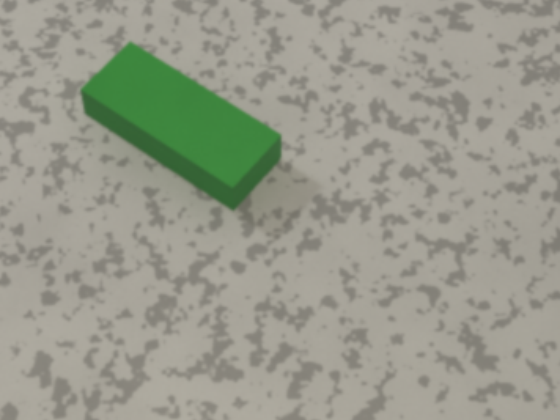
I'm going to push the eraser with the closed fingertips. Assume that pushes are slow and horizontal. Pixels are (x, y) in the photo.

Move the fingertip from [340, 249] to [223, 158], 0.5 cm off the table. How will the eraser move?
It slides along with almost no turn.
